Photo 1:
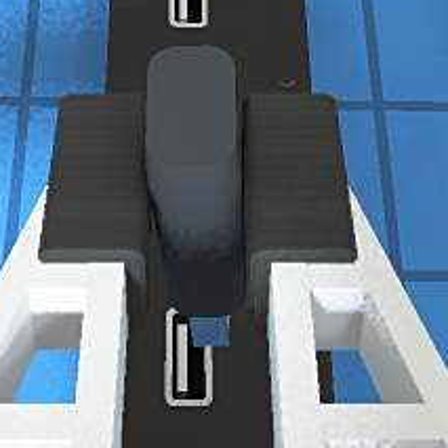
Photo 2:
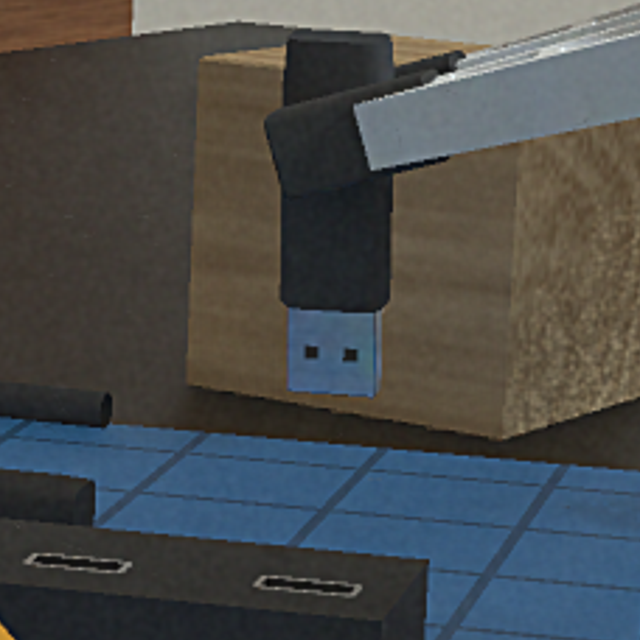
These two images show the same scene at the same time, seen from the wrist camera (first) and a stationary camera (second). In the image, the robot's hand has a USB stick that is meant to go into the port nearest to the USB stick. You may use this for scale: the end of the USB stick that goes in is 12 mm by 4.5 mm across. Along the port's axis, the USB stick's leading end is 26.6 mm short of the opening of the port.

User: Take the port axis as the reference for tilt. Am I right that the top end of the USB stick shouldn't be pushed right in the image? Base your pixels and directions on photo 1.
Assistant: No
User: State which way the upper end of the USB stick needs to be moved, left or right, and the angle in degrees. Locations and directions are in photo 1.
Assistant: Right, 4 degrees
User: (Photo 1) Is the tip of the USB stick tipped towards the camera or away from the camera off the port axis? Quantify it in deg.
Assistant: 0 degrees
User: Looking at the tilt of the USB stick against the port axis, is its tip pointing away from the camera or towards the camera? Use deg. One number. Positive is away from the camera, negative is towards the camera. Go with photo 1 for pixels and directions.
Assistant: 0
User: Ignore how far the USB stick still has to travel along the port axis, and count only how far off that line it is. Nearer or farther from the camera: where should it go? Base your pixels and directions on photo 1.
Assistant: farther
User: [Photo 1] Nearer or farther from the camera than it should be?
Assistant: nearer
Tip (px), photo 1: (211, 299)
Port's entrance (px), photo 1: (188, 355)
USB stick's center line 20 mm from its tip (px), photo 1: (204, 231)
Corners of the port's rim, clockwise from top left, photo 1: (172, 313), (205, 313), (205, 399), (171, 399)
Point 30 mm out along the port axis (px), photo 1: (194, 275)
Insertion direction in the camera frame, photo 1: [-0.03, 0.61, 0.79]
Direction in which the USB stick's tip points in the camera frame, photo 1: [0.05, 0.62, 0.78]
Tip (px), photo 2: (333, 390)
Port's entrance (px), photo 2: (308, 586)
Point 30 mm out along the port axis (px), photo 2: (318, 367)
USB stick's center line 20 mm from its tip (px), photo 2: (336, 245)
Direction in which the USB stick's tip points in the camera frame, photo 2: [0.00, 0.97, 0.26]
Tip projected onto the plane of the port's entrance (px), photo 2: (324, 583)
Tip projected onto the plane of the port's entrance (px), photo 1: (204, 368)
